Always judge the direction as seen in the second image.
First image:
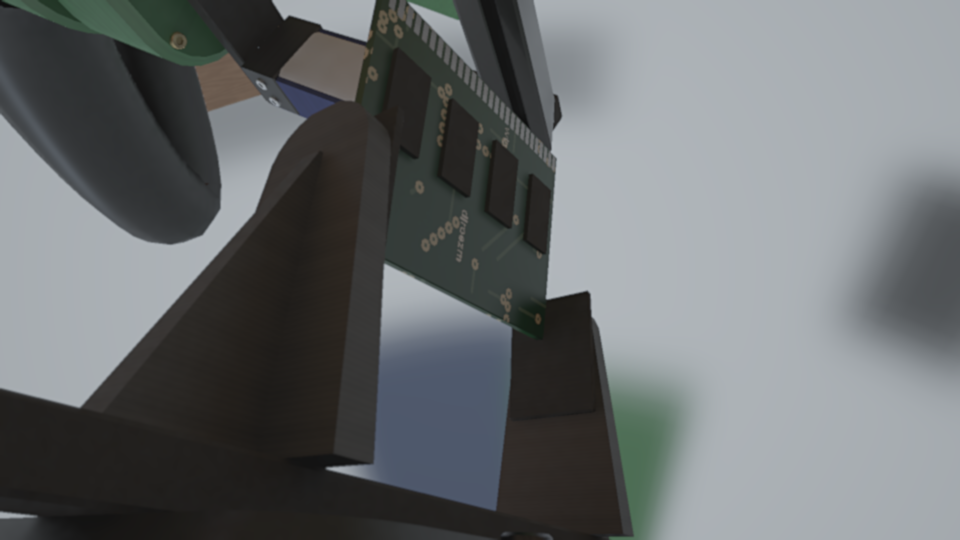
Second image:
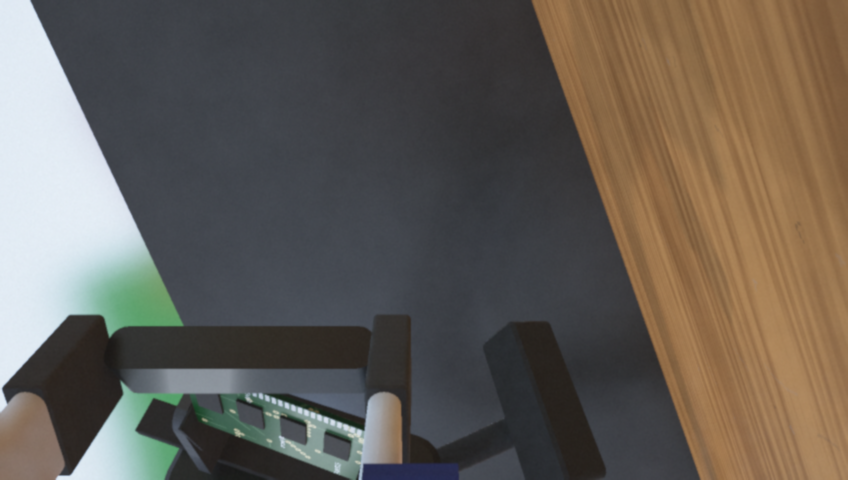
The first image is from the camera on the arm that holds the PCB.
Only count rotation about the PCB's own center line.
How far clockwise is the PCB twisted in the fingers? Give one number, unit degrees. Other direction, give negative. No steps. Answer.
-0.2
